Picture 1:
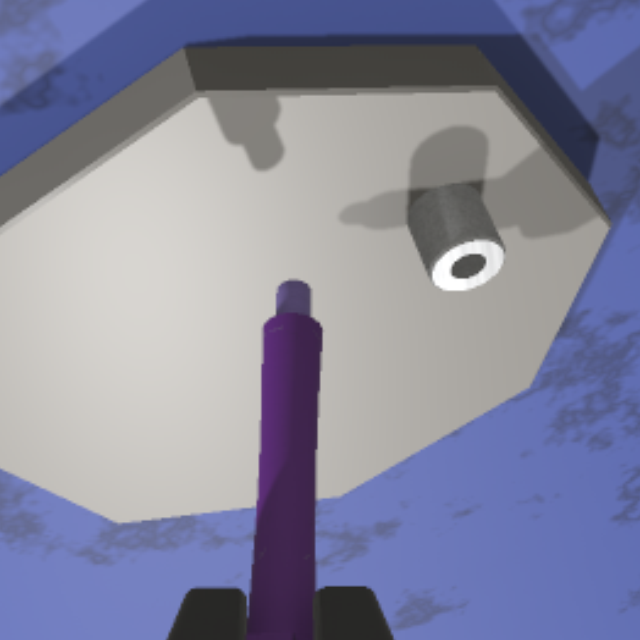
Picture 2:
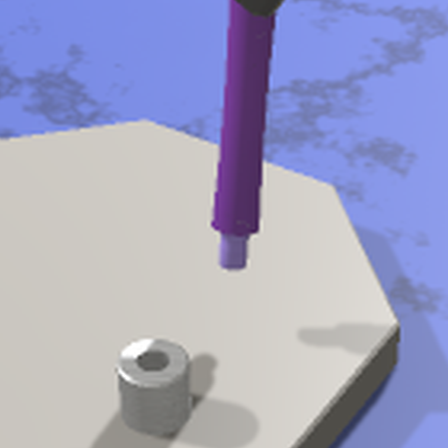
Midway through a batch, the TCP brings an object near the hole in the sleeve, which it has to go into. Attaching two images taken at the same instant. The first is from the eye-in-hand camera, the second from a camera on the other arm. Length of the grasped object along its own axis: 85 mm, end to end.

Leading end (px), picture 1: x=294, y=290
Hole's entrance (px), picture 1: x=468, y=266
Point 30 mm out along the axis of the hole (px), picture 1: x=552, y=456
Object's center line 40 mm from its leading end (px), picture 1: x=283, y=586
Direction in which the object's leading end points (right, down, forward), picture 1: [0.02, -0.72, 0.70]
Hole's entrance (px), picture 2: x=153, y=360
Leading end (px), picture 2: x=232, y=265
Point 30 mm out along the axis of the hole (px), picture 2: x=143, y=196
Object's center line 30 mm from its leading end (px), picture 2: x=247, y=79
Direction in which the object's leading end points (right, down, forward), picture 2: [-0.11, 0.85, 0.51]
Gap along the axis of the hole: 1.3 mm
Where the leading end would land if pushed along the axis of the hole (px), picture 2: x=232, y=271
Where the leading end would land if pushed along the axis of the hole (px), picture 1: x=291, y=282
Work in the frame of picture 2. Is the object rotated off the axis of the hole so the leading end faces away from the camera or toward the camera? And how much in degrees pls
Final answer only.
Toward, 15 degrees
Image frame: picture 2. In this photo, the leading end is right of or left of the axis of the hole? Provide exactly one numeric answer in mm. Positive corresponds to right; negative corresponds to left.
+12.7
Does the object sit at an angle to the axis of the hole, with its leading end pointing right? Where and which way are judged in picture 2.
No
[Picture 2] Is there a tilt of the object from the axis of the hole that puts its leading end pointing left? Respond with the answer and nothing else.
Yes
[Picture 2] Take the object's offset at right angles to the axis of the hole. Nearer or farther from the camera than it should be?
farther
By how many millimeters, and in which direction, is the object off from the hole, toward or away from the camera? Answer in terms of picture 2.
21.0 mm away from the camera
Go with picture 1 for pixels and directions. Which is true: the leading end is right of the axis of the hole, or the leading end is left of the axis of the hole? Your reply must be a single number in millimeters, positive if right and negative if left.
-22.3
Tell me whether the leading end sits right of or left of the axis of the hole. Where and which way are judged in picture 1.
Left
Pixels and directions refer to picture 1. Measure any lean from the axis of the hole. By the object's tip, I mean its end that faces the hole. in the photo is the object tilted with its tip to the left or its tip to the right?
right
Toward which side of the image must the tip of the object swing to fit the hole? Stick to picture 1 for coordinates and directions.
Left
